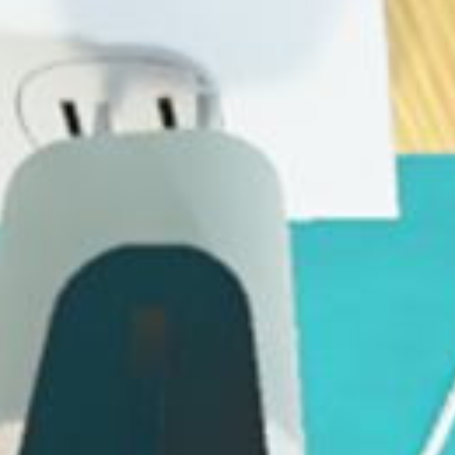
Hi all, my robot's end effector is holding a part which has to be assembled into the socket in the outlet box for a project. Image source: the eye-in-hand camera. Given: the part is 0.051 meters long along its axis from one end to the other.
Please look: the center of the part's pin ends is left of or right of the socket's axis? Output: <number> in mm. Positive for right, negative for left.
4.5
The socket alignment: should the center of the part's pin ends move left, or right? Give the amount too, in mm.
left, 4.5 mm
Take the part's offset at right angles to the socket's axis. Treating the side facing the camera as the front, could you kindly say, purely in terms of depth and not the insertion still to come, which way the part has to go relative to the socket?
Toward the back
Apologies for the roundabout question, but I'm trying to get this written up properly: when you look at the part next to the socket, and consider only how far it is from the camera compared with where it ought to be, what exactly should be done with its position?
Move it farther from the camera
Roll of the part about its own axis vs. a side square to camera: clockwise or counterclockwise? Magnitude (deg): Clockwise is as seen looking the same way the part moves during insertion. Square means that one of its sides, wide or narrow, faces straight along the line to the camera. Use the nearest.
counterclockwise, 10 deg
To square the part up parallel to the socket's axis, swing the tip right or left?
right
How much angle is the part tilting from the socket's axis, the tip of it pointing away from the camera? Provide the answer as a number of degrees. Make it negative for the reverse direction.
10
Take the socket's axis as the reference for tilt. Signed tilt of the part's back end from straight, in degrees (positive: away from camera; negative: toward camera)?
-10°
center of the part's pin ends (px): (155, 115)
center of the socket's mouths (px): (119, 116)
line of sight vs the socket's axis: 51 deg
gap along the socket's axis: 1.1 mm
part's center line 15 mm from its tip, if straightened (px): (139, 217)
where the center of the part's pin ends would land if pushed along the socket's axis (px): (156, 108)
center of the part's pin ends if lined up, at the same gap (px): (118, 123)
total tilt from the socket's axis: 10 deg
